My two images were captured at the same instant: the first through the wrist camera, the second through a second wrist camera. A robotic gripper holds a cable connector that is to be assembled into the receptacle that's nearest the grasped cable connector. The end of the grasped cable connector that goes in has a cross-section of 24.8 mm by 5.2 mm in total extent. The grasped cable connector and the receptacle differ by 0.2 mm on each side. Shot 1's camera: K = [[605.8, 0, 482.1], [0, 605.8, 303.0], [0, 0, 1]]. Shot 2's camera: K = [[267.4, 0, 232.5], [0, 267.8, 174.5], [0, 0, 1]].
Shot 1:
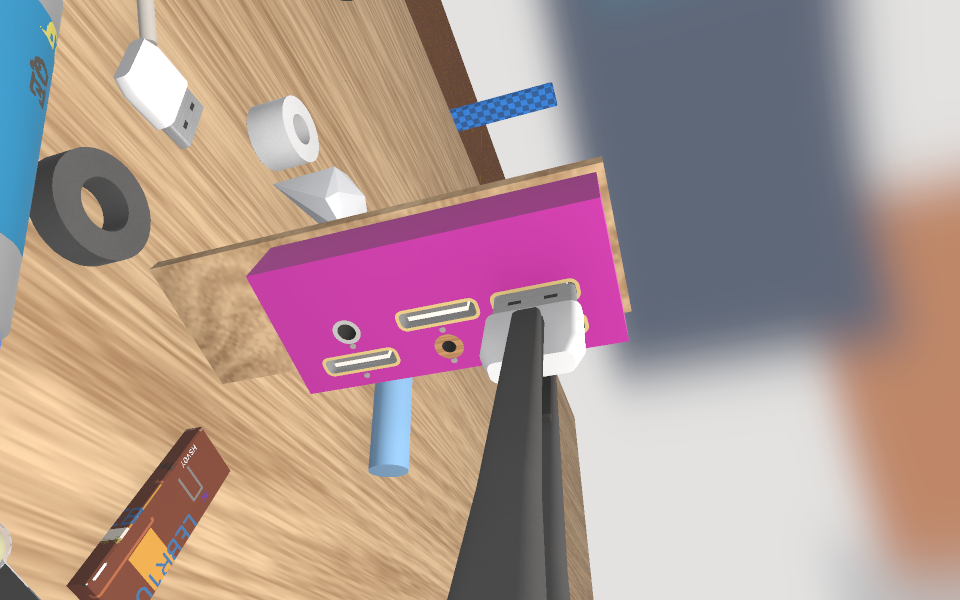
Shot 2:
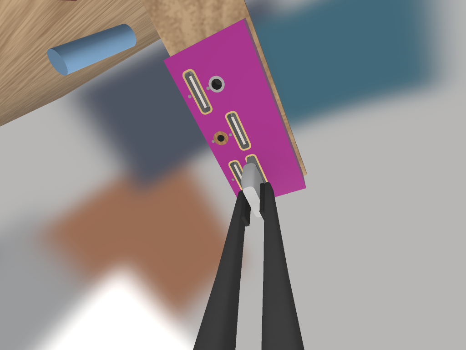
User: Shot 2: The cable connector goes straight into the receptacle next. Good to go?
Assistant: Yes. It's lined up and straight, so guide it straight in.
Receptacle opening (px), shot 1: [534, 296]
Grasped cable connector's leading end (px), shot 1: [535, 297]
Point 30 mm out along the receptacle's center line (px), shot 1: [531, 356]
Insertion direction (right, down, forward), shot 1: [0.10, -0.53, 0.84]
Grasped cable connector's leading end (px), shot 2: [256, 171]
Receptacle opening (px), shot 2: [257, 171]
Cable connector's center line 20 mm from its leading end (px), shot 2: [255, 188]
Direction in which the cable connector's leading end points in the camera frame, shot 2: [0.11, -0.53, 0.84]
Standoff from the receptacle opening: 0.2 mm
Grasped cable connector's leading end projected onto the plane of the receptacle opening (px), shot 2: [256, 171]
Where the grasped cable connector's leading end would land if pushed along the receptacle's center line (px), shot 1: [535, 296]
